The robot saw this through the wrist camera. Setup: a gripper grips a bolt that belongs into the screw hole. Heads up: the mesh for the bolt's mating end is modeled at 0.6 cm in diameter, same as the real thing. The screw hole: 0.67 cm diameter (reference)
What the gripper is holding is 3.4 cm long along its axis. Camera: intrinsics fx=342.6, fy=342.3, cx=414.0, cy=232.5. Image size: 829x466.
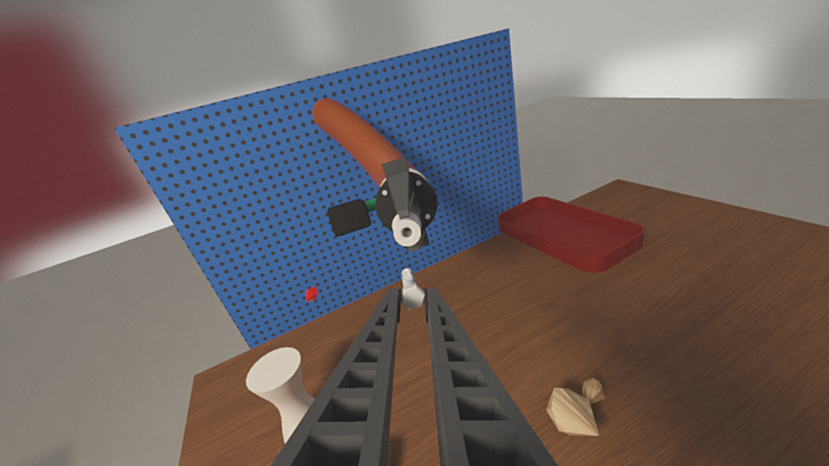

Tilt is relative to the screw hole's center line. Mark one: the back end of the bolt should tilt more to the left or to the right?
left
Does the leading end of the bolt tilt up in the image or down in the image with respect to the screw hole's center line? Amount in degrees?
2° down
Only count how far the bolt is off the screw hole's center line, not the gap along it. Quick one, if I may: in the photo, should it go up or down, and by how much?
Up, 12.9 mm
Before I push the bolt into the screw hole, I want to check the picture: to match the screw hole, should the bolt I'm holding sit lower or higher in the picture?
higher
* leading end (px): (407, 273)
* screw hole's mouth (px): (407, 233)
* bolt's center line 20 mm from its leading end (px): (410, 287)
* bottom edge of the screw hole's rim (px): (407, 238)
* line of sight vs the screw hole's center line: 13°
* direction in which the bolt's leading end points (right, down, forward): [-0.09, -0.19, 0.98]
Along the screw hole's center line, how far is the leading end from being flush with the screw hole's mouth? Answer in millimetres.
Unclear from nearly end-on: probably 21 to 43 mm. A look from the side would help.
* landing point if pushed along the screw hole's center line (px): (406, 253)
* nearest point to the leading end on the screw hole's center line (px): (408, 249)
